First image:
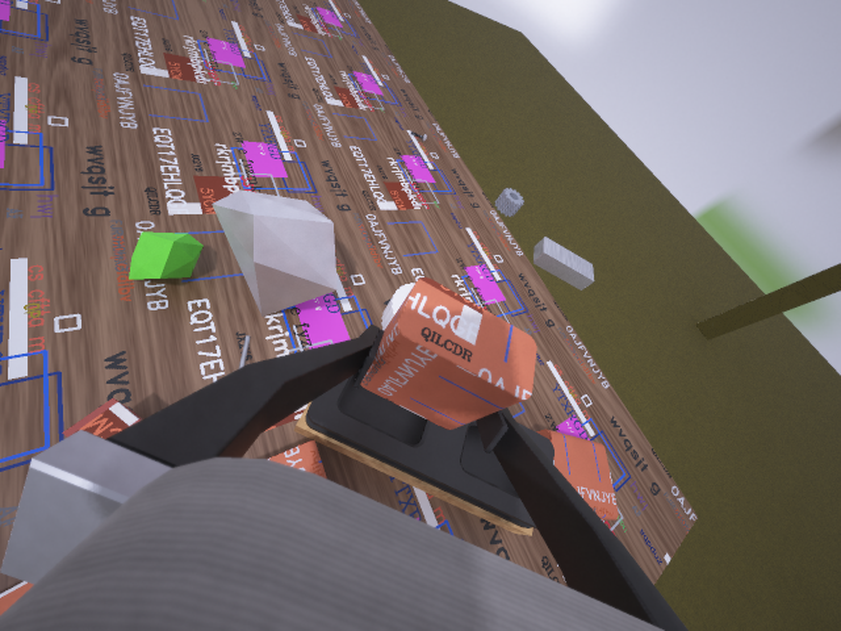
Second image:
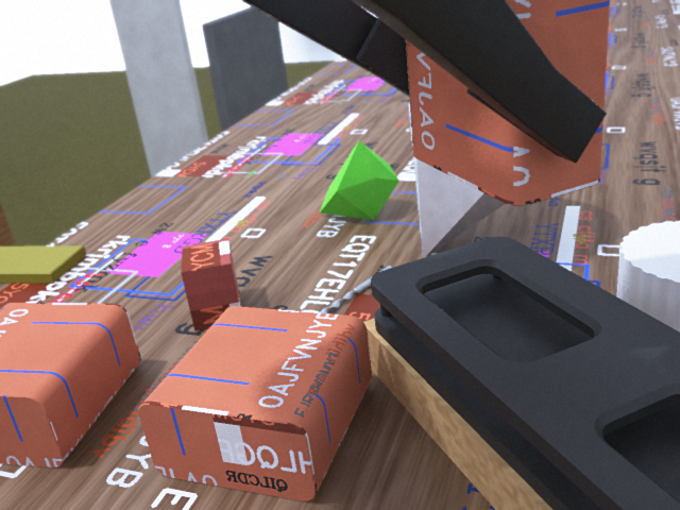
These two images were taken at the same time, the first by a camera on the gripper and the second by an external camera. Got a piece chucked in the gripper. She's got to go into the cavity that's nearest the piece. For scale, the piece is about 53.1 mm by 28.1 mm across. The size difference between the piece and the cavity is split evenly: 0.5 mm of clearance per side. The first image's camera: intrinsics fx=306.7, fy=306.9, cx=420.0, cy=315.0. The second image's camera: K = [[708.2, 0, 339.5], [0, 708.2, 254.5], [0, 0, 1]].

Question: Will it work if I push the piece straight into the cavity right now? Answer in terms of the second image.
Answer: Yes. It's lined up and straight, so guide it straight in.
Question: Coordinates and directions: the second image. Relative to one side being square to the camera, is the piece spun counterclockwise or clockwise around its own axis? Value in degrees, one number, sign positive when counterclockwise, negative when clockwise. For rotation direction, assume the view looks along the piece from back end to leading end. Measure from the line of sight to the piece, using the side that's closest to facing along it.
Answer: 35.0
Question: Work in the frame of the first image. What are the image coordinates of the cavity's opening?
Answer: (388, 404)
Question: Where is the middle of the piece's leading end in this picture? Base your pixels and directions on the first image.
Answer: (415, 383)
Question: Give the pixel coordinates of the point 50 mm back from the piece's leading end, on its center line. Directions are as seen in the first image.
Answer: (466, 341)
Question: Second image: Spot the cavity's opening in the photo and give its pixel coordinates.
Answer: (501, 304)
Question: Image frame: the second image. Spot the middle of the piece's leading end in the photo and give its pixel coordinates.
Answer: (499, 167)
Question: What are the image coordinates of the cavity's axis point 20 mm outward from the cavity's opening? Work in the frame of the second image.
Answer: (500, 244)
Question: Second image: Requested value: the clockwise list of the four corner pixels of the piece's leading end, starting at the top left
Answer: (407, 155), (486, 134), (609, 181), (515, 209)
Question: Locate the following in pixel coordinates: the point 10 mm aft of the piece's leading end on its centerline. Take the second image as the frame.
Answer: (498, 131)
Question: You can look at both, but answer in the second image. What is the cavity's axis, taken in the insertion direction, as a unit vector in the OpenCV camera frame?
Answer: [0.11, 0.89, 0.44]
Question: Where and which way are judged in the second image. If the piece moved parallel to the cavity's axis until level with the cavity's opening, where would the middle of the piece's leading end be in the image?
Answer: (501, 304)
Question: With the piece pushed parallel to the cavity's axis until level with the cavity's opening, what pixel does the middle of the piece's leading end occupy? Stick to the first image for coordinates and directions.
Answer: (388, 405)
